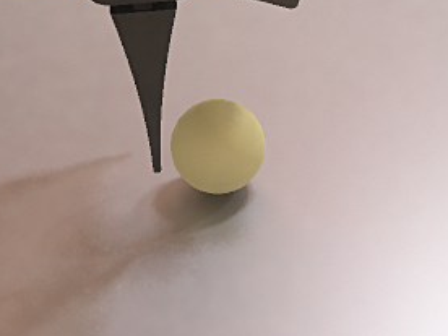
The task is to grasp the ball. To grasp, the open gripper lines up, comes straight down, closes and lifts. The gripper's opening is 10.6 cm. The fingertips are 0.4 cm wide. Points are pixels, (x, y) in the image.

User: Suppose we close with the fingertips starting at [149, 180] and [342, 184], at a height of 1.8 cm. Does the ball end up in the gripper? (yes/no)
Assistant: no
